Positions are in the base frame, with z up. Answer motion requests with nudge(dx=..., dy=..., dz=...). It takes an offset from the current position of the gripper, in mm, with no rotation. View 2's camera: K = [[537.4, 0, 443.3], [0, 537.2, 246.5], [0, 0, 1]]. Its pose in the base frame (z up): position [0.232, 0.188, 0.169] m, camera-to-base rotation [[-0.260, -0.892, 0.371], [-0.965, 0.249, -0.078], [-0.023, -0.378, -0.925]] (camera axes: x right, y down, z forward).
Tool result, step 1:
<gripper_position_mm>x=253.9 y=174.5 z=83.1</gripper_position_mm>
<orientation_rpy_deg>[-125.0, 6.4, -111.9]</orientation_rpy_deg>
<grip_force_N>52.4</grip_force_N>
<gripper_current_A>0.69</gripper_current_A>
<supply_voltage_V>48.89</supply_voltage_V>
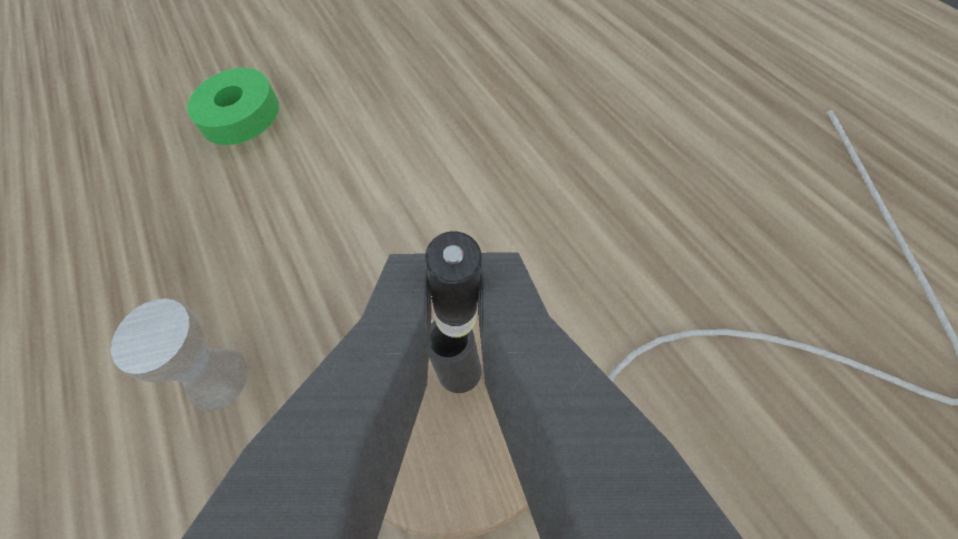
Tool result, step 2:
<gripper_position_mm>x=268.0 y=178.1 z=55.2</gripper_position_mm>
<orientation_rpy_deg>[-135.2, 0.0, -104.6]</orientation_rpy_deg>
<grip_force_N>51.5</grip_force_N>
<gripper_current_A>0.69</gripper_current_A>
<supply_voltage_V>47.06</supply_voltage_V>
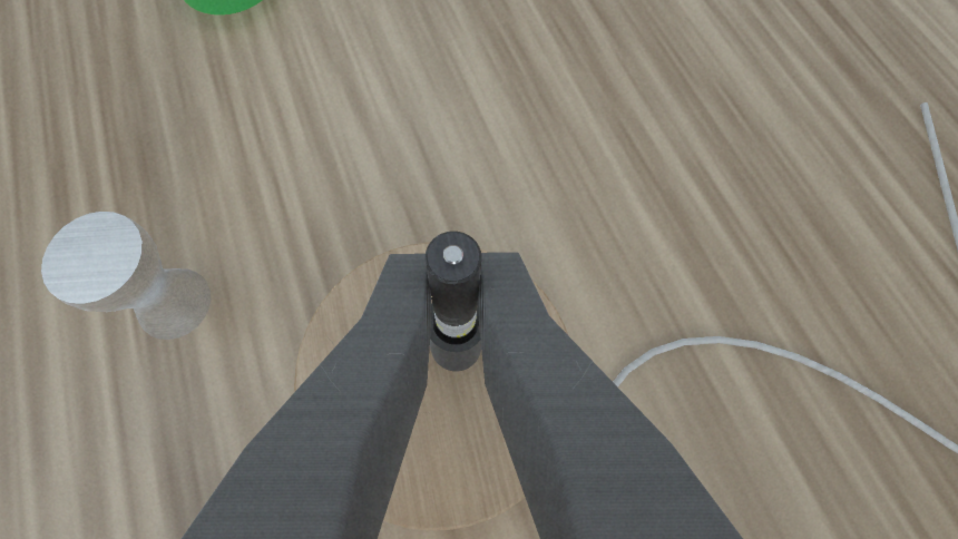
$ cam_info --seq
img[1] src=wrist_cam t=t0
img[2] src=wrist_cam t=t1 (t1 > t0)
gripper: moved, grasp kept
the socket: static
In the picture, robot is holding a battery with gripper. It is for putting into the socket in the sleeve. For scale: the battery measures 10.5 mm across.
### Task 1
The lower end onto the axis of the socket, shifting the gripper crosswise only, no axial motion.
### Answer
nudge(dx=0.0, dy=0.0, dz=0.0)
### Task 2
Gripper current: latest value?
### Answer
0.69 A
